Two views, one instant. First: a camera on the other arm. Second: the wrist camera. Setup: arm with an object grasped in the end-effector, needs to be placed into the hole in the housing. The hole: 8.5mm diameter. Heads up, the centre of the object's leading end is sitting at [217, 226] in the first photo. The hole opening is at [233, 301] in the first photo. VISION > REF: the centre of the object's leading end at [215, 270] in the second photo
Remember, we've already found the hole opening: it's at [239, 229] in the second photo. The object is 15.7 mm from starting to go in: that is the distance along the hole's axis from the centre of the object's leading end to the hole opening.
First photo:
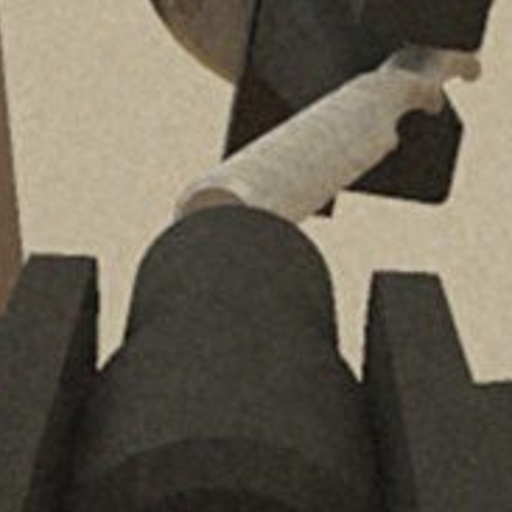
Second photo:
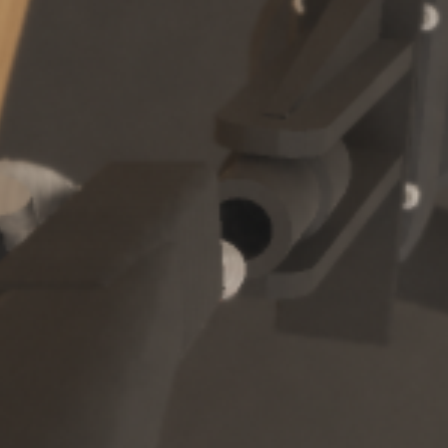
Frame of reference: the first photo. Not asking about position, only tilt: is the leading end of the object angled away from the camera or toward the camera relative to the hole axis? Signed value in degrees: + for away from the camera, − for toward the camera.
-1
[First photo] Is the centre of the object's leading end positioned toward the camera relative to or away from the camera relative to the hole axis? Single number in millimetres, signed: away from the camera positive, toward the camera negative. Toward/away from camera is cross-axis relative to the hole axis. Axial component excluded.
-0.3
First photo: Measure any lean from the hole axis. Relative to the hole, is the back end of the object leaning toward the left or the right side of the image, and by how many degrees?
Toward the right side, 18 degrees
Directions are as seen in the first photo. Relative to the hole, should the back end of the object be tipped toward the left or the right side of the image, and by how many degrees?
Toward the left side, 18 degrees
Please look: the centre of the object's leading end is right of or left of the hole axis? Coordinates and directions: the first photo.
Left
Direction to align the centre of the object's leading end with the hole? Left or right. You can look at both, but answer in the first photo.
Right
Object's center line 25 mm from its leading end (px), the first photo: [315, 155]
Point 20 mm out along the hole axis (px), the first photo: [237, 214]
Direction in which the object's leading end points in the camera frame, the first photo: [-0.27, 0.25, -0.93]
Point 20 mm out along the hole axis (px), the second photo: [205, 267]
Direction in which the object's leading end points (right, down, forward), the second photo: [-0.02, 0.07, 1.00]
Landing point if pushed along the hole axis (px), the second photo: [241, 240]
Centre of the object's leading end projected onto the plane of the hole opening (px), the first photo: [211, 295]
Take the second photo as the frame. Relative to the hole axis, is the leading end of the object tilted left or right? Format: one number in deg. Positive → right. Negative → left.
-1
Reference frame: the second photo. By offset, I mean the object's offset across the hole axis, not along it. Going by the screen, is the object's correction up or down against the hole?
The correction is up on the screen.
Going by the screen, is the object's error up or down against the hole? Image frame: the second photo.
The error is down on the screen.
